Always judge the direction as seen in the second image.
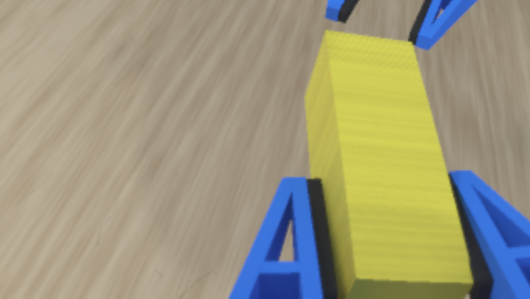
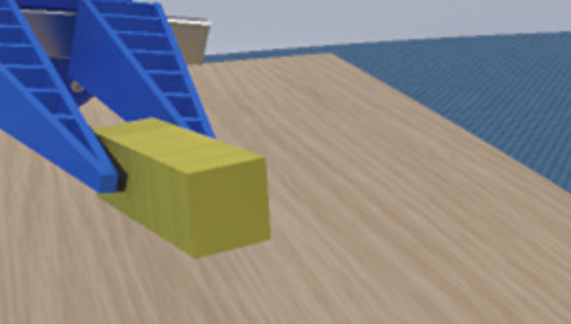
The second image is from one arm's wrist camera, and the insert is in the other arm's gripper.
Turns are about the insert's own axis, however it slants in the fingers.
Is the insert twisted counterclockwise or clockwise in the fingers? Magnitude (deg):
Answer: Counterclockwise, 11°
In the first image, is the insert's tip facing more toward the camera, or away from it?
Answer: Away
